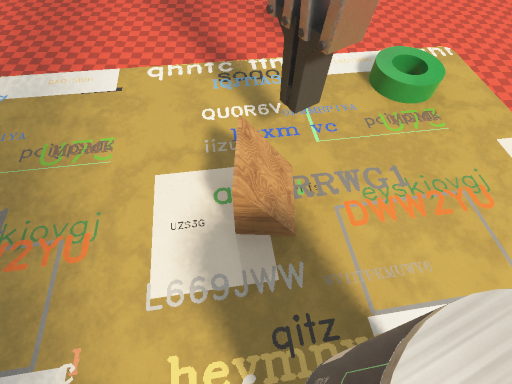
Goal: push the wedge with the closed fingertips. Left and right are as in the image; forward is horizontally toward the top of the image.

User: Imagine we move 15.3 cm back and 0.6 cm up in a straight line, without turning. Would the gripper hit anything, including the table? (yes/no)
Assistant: yes
